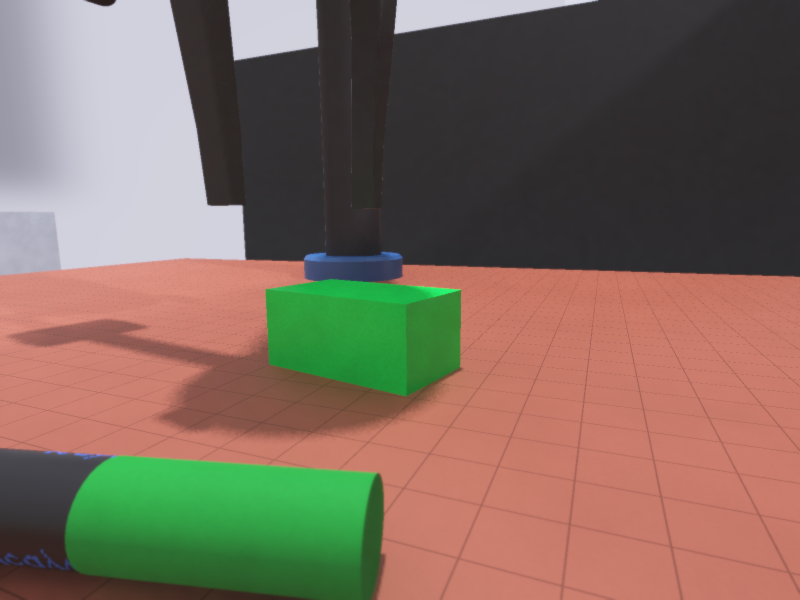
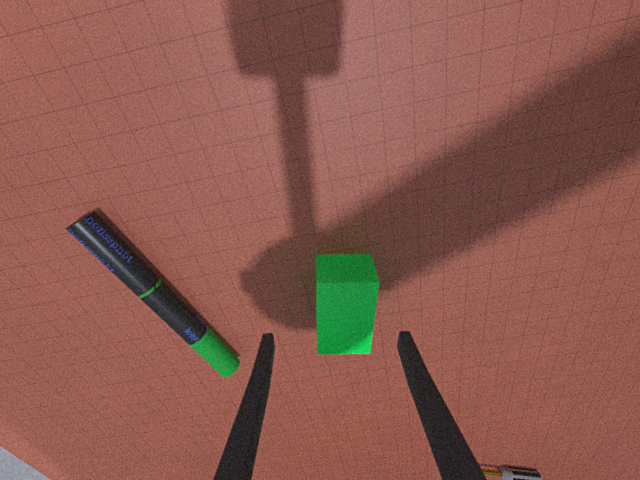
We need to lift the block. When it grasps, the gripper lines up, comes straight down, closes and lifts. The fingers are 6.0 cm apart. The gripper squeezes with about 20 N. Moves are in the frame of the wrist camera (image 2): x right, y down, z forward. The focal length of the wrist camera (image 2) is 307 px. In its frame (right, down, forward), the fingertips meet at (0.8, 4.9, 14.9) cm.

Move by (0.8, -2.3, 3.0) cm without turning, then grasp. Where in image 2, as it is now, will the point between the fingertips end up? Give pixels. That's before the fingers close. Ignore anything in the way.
(348, 284)

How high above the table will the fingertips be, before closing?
1.8 cm

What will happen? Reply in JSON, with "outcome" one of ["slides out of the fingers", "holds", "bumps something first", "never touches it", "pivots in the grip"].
{"outcome": "holds"}

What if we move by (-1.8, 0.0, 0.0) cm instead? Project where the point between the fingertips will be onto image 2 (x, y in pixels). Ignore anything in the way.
(300, 340)

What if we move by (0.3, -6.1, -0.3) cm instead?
(343, 213)

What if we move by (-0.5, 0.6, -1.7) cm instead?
(326, 367)

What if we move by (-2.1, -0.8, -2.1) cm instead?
(288, 337)

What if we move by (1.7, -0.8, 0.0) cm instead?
(370, 325)

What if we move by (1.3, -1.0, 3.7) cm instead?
(354, 303)

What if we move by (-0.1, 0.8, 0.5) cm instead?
(334, 352)

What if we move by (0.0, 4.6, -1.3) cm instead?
(337, 455)
